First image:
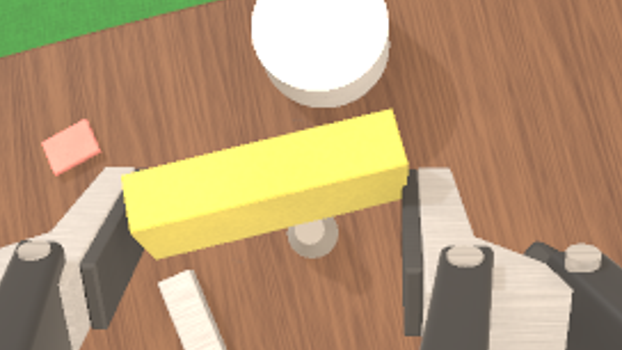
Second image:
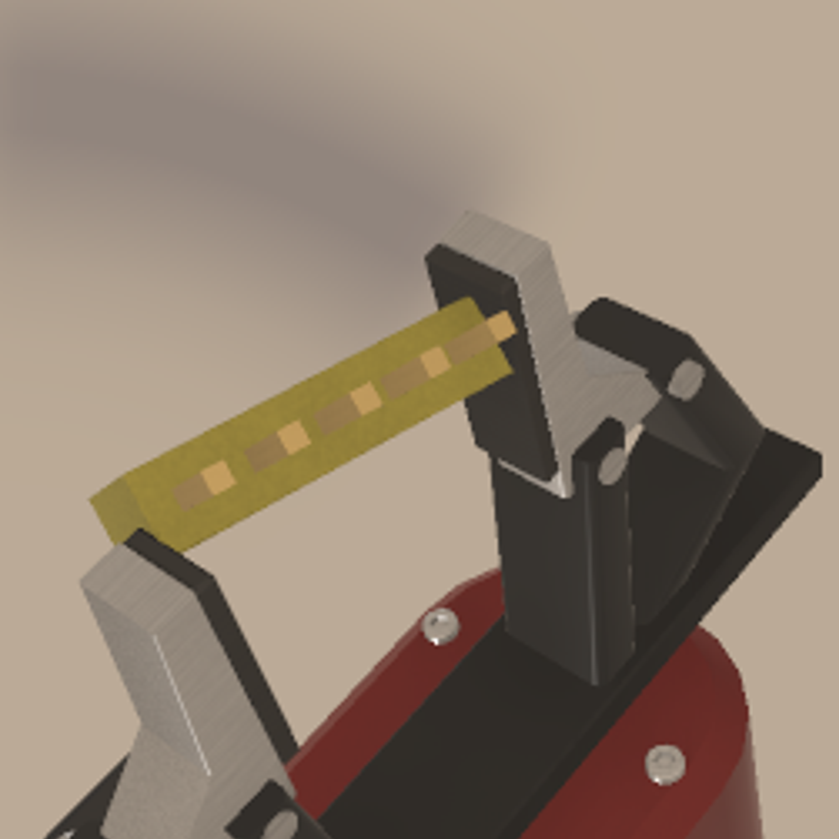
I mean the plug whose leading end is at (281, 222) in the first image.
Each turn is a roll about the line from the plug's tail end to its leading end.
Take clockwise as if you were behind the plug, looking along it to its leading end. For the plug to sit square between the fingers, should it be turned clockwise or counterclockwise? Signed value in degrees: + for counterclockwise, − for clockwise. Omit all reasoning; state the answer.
-15
